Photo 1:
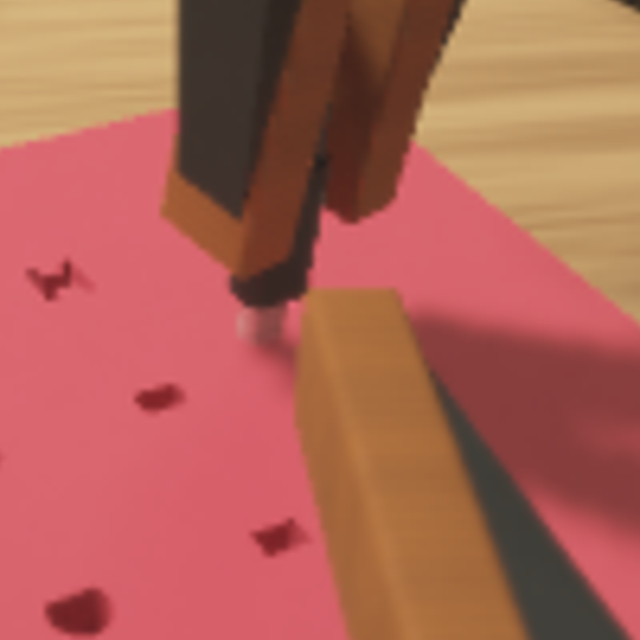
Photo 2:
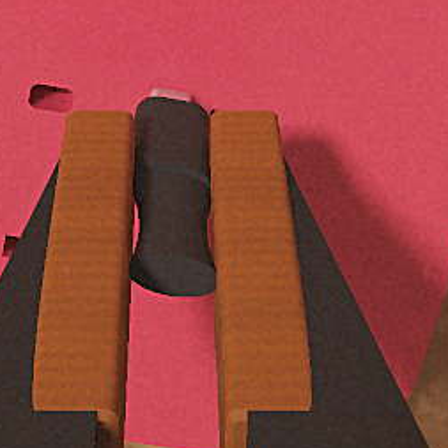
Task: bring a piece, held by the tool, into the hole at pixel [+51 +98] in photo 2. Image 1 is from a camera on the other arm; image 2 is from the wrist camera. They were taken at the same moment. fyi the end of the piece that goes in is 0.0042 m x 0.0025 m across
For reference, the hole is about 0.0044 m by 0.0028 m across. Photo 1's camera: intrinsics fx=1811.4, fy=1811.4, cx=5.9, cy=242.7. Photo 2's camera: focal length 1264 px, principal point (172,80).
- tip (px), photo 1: (259,333)
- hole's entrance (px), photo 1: (161,398)
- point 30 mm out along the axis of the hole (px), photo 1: (202,94)
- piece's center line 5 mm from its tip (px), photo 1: (267,288)
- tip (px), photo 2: (170,100)
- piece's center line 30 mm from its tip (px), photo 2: (173,262)
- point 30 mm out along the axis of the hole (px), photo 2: (24,259)
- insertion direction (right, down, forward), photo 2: [-0.02, -0.41, 0.91]
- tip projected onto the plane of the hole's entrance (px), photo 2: (169,94)
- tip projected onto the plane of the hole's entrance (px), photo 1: (257,345)
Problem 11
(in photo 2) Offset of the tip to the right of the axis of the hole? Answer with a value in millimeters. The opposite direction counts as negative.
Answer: 11.8
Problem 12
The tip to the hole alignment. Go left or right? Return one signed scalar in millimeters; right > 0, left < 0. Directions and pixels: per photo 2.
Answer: -11.8
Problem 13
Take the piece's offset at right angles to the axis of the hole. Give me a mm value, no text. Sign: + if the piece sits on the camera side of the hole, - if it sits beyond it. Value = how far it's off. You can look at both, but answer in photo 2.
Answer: 1.3
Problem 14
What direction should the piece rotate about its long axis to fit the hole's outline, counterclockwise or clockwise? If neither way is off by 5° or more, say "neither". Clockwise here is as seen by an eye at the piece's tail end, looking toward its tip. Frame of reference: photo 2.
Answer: neither
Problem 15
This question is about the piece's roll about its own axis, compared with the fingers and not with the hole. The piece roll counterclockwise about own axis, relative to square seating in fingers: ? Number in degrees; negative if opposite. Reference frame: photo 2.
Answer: -12
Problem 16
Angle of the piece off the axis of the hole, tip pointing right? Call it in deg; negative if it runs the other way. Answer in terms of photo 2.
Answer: 0
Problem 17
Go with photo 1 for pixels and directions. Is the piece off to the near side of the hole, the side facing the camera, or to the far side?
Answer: far
